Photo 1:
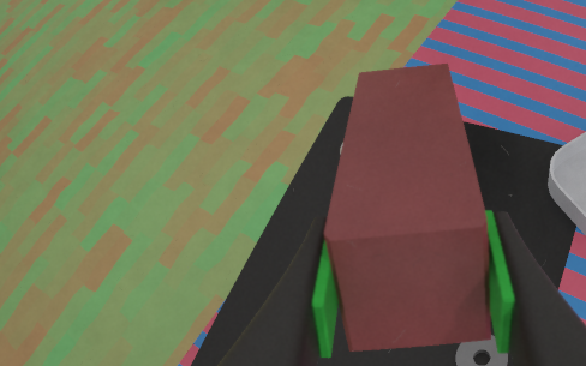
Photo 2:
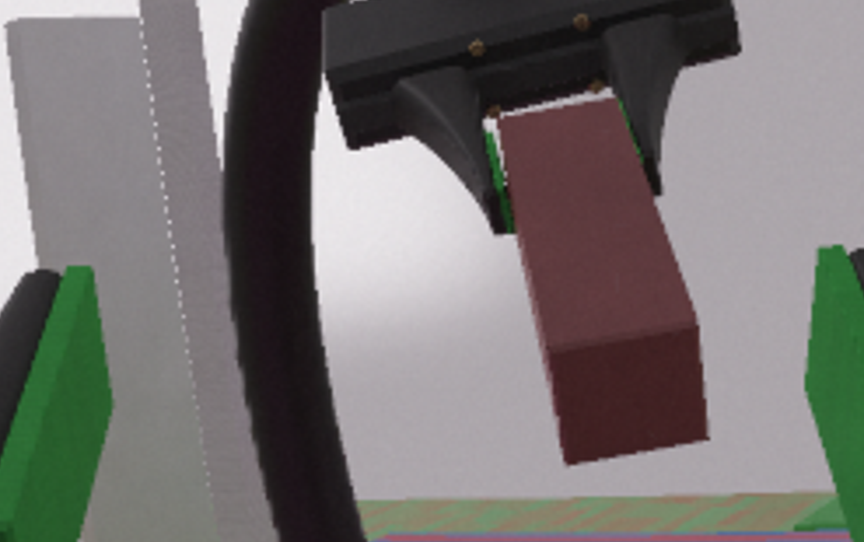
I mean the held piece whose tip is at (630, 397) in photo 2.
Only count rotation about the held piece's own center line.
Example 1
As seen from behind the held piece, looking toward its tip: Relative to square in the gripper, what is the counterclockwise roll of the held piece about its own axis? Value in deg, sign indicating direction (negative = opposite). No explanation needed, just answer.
4

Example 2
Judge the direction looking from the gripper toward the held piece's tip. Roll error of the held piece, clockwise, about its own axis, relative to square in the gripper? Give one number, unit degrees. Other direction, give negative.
-4

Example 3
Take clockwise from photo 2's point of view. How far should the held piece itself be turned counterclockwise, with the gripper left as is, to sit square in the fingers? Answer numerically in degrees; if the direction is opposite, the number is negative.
4
